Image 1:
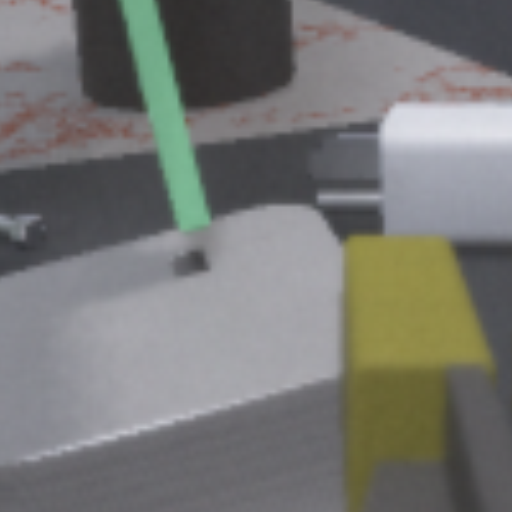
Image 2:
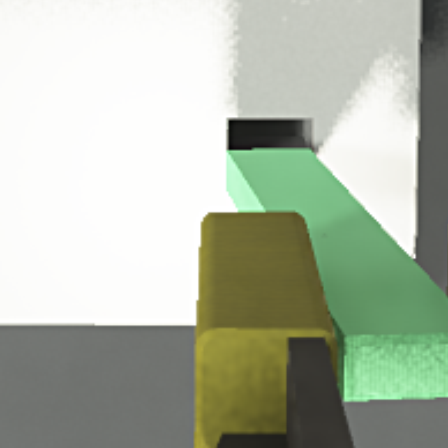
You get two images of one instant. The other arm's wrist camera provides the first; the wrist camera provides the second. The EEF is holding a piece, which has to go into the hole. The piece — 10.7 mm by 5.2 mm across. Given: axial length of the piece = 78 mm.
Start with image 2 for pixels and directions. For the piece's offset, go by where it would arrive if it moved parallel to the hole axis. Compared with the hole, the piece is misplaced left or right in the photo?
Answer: Left

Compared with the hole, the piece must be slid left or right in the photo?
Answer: Right

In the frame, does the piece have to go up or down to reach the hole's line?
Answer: It has to go up in the frame.

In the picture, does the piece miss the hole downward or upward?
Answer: It misses downward in the picture.

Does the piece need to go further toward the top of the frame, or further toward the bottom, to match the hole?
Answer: Further toward the top

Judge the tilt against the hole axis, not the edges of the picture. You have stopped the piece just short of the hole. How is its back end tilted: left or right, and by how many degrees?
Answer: Right, 6.4°

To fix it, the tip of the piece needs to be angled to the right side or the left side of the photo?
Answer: It needs to be angled to the right side.

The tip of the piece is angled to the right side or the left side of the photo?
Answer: It is angled to the left side.
